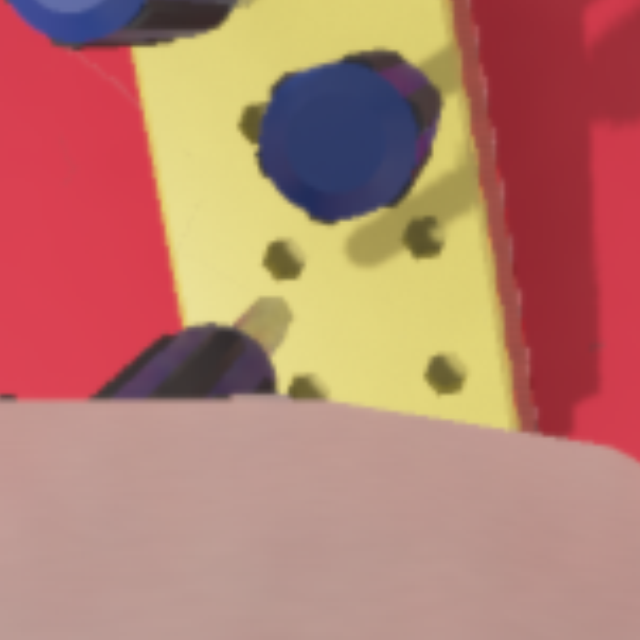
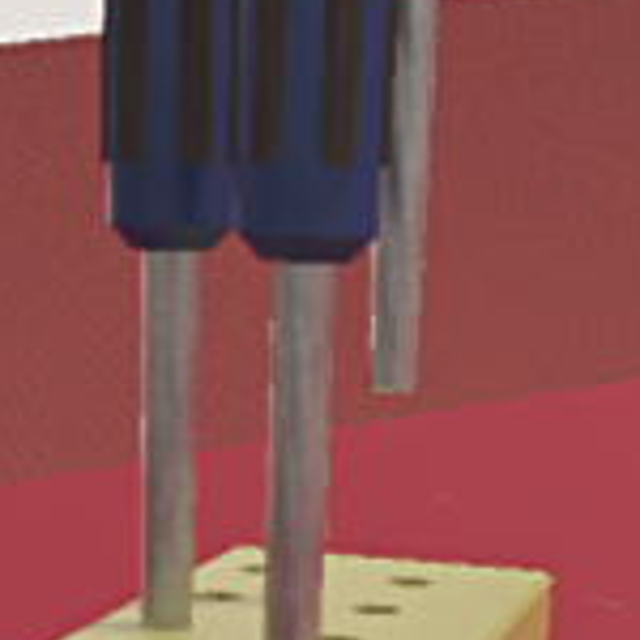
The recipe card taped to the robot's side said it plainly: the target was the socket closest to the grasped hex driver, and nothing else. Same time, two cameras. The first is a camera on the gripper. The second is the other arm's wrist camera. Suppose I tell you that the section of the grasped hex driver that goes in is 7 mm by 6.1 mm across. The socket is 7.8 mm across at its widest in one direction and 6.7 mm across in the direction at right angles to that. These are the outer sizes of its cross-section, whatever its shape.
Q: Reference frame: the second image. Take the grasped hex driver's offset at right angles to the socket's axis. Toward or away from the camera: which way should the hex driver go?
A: Toward the camera
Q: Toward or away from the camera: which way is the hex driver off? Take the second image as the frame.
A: Away from the camera
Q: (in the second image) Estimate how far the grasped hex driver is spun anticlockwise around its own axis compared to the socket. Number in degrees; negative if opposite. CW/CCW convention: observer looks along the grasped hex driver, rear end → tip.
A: -11
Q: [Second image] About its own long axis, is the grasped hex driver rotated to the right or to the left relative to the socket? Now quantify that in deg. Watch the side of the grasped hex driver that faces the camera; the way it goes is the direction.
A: left, 11°
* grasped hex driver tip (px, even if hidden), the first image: (271, 316)
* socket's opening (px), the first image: (284, 259)
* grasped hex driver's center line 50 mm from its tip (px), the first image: (222, 376)
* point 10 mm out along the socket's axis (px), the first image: (277, 267)
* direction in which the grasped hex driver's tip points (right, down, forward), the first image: [0.20, -0.24, 0.95]
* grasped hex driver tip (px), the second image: (390, 390)
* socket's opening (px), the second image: (375, 609)
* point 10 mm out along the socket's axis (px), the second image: (379, 538)
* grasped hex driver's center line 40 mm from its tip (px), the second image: (407, 75)
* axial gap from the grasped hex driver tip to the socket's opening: 29.3 mm
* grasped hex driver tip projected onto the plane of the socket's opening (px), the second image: (379, 602)
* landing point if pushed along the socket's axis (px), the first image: (293, 290)
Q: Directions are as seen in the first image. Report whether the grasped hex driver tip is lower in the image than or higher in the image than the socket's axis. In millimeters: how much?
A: lower, 5.0 mm
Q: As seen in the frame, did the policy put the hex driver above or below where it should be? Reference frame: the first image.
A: Below
